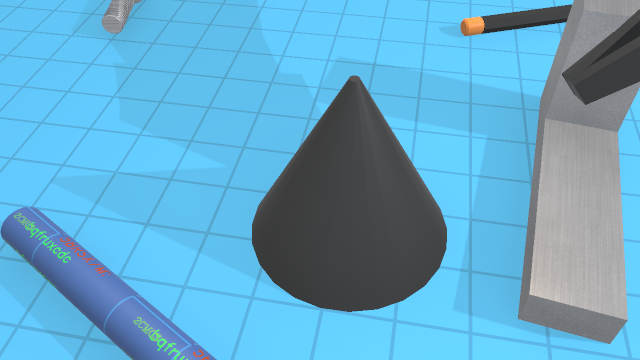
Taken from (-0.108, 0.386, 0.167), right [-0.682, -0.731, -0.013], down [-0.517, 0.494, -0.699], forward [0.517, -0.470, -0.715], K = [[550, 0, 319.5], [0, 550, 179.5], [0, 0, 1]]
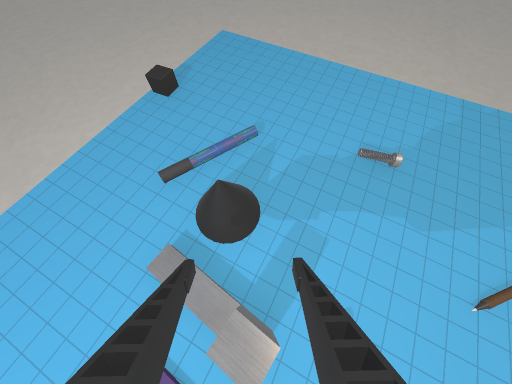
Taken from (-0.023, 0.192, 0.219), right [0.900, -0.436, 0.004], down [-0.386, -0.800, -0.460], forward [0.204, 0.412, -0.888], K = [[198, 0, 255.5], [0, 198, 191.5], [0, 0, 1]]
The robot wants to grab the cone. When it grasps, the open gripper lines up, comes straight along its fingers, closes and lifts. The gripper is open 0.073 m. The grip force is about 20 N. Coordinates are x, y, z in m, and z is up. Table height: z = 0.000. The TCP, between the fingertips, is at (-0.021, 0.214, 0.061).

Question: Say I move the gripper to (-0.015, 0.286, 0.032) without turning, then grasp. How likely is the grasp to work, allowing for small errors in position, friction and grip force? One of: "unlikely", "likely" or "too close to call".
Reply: too close to call

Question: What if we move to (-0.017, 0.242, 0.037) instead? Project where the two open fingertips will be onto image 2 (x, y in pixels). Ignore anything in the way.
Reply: (197, 237) and (276, 236)

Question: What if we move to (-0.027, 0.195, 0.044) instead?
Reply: (201, 295) and (295, 293)
